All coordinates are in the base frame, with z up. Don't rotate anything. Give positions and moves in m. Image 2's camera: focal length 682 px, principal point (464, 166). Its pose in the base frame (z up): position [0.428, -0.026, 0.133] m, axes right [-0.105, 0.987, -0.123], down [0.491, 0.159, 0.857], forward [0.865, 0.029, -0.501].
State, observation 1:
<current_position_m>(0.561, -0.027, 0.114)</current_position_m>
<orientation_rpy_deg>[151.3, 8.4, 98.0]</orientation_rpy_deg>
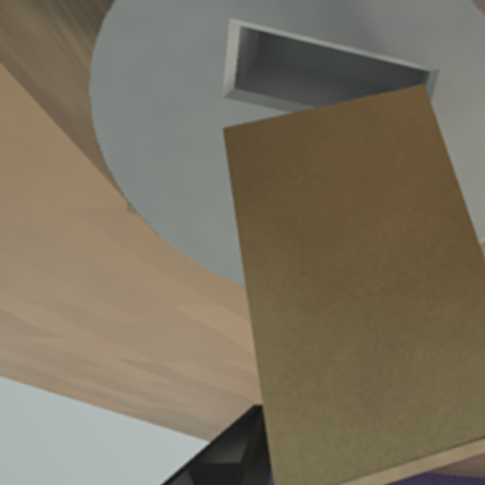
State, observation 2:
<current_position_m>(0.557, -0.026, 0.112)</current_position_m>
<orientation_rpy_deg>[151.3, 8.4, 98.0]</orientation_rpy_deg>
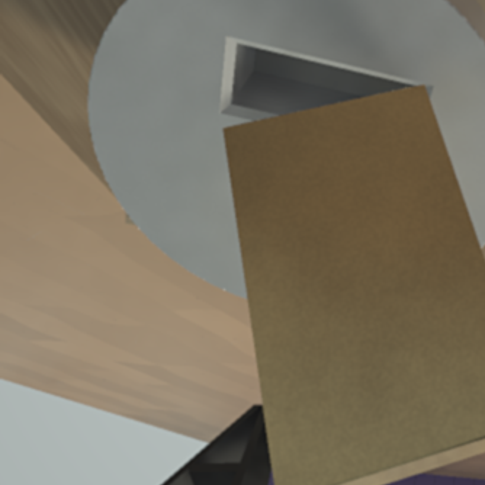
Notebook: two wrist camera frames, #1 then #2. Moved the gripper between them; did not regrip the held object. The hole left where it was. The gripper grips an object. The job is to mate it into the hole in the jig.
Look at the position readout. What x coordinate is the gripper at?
0.557 m

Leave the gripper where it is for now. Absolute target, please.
(0.557, -0.026, 0.112)

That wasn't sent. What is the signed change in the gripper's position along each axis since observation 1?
(-0.004, 0.001, -0.002)
